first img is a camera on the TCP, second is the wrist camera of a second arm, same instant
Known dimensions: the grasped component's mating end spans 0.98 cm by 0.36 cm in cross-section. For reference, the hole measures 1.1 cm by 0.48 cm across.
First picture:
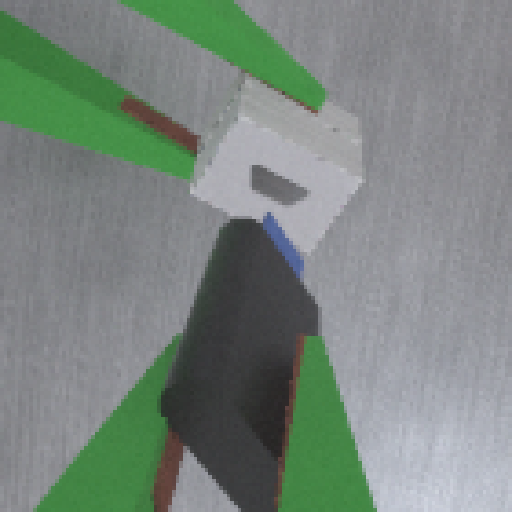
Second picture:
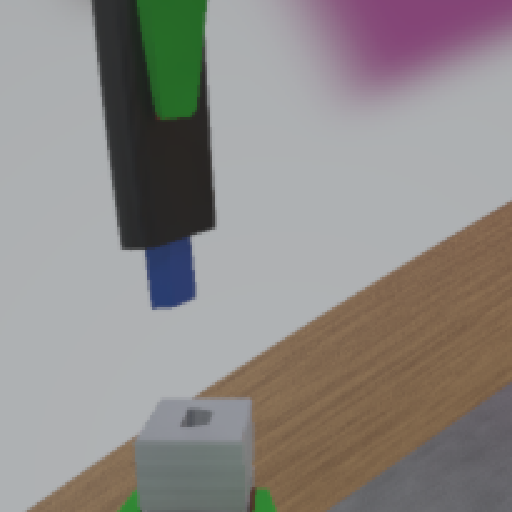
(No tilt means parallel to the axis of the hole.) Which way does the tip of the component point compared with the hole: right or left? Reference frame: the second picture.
Right

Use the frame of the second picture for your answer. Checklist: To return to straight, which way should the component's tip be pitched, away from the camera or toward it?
The tip should be pitched 5.5° toward the camera.

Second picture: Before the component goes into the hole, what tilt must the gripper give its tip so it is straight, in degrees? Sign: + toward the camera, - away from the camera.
+5.5°

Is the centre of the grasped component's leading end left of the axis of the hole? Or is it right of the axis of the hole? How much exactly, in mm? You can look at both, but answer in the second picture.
2.7 mm left

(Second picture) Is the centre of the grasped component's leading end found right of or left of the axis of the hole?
Left

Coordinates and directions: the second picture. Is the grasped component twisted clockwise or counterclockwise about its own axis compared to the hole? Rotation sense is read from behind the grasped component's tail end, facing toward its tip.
Clockwise

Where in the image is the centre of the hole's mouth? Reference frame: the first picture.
[275, 187]

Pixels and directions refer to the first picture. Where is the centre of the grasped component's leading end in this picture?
[277, 241]

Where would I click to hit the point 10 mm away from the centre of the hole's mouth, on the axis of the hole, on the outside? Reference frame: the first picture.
[273, 219]

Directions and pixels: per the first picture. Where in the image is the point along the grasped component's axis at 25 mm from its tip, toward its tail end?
[258, 331]

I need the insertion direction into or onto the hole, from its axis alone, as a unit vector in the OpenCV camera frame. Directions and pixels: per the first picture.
[-0.06, -0.61, 0.79]

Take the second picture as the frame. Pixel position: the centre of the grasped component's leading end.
[177, 301]

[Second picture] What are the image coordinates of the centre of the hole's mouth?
[197, 417]

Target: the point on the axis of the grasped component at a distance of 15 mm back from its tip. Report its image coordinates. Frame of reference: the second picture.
[168, 211]

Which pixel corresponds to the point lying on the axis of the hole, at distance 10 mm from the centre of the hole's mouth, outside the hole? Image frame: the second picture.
[195, 360]

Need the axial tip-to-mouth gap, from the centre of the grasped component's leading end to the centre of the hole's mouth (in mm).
20.0

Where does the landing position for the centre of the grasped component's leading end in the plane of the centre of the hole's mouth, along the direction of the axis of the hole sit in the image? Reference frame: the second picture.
[182, 417]

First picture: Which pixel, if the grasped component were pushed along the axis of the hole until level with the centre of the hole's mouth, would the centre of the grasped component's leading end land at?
[281, 174]
